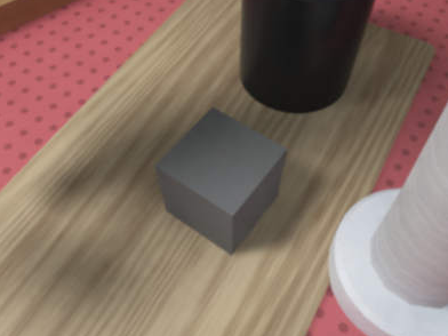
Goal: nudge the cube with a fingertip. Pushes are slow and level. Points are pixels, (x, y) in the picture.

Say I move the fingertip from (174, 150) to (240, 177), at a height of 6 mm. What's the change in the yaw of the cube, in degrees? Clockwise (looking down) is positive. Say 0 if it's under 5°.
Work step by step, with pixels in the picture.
In the picture, it goes mostly right.
The center of mass is at (222, 182). Projected to the push's height, it's at (222, 198).
The push's line passes above the center of mass.
Pushing right, above the center of mass, turns it clockwise.
Answer: 35
